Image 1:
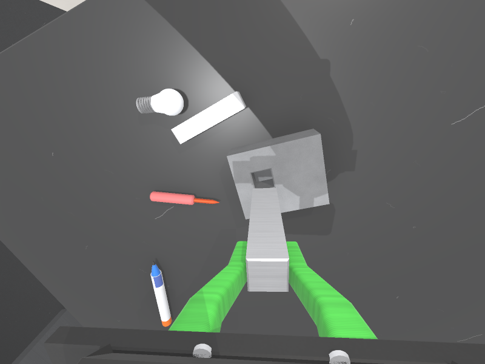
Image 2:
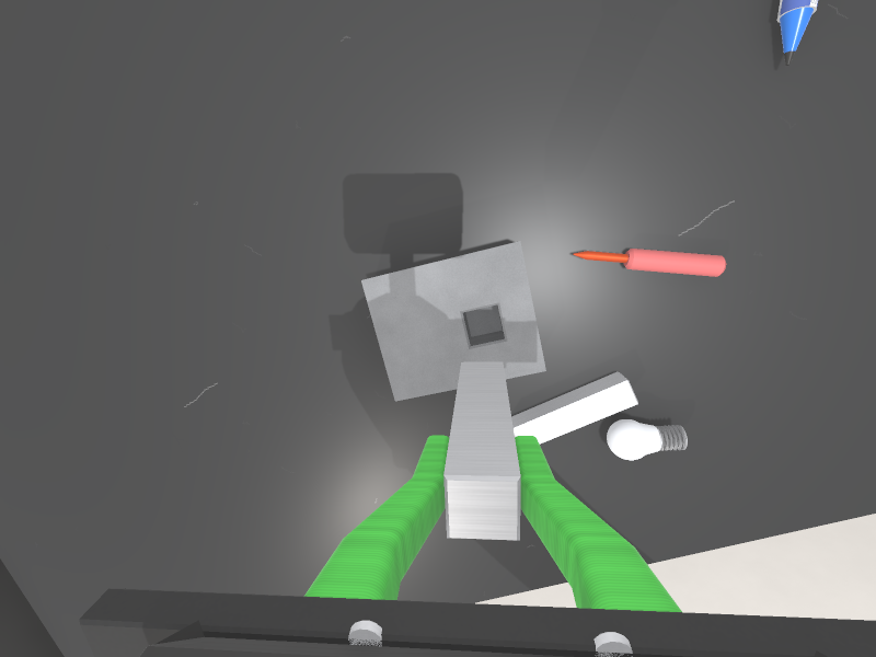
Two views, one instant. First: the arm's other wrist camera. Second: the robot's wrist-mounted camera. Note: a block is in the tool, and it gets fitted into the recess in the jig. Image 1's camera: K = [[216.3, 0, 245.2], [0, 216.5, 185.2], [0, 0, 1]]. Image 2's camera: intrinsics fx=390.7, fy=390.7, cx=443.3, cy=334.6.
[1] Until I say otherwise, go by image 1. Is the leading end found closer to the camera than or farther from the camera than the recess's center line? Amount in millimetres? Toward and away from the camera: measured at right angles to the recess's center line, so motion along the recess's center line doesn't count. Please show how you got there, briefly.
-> Leading end at [264, 198], recess at [262, 180]
Gap along the axis ≈ 67.4 mm
Pushed straight in, it lands at [264, 170]
Its miss has a component of 10.0 px closer to the camera
Scale that way ≈ 0.85 px/mm
Offset = 10.0 / 0.85 = 11.8 mm
Answer: 11.8 mm closer
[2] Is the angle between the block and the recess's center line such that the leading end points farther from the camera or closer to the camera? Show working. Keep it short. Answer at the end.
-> Leading end at [264, 198]
50 mm back along its center line: [266, 233]
If it were straight, that would be at [265, 236]
The difference has a component of 3.5 px closer to the camera
At about 1.41 px/mm, that's 3.5 / 1.41 = 2.5 mm
Its tail end leans asin(2.5 / 50) = 3° that way, so its leading end points farther from the camera
Answer: farther
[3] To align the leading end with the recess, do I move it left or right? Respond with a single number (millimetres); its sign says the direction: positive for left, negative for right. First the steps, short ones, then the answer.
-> Leading end at [264, 198], recess at [262, 180]
Gap along the axis ≈ 67.4 mm
Pushed straight in, it lands at [264, 170]
Its miss has a component of 1.4 px right
Scale that way ≈ 0.91 px/mm
Offset = 1.4 / 0.91 = 1.5 mm
Answer: 1.5
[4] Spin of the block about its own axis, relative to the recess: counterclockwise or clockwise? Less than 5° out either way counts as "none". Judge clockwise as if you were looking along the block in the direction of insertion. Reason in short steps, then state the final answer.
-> Across its leading end, its midline runs from [254, 198] to [275, 198]
Matched to the recess, that would run from [254, 200] to [274, 196]
So it's rolled about 11° clockwise
Answer: clockwise
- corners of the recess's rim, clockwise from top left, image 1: [250, 173], [270, 169], [274, 187], [255, 191]
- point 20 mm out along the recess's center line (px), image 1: [262, 187]
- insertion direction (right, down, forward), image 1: [0.07, -0.40, 0.92]
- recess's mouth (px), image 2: [483, 326]
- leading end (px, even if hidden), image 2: [482, 380]
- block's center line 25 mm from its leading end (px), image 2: [482, 404]
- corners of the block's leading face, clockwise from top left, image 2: [463, 363], [500, 362], [501, 397], [464, 397]
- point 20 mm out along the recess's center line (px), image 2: [484, 333]
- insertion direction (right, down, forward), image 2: [0.09, -0.21, 0.97]
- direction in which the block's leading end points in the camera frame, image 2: [0.09, -0.26, 0.96]
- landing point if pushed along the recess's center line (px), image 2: [481, 344]
